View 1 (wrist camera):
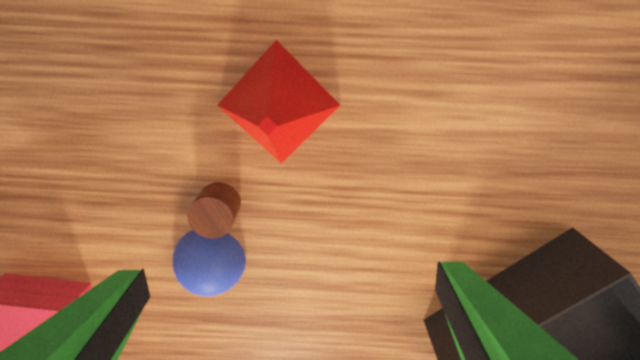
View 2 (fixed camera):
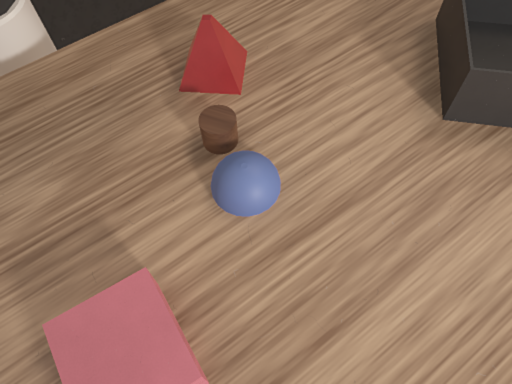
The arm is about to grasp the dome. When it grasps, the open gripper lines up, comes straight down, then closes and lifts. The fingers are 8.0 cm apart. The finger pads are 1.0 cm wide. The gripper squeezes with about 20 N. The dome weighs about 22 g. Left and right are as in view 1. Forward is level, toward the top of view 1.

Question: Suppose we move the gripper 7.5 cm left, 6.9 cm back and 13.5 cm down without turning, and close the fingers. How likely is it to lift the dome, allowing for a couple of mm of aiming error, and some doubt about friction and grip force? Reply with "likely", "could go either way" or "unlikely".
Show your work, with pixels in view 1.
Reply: Open fingertips: (138, 244) and (256, 241)
Their height above the table: 1.3 cm
Way in: clear.
The fingers overlap it by 0.7 cm from their tips.
They meet a corner or a slope.
That's too steep for friction to hold.
Answer: unlikely

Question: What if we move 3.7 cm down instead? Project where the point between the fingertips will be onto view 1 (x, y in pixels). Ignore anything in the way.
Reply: (298, 217)

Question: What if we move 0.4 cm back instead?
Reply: (291, 290)

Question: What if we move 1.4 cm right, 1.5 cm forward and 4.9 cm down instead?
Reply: (335, 168)

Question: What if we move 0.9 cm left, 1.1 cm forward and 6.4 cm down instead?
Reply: (279, 164)

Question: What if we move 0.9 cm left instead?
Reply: (258, 279)

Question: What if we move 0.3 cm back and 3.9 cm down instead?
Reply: (298, 221)

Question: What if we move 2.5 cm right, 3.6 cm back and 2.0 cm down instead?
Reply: (366, 327)
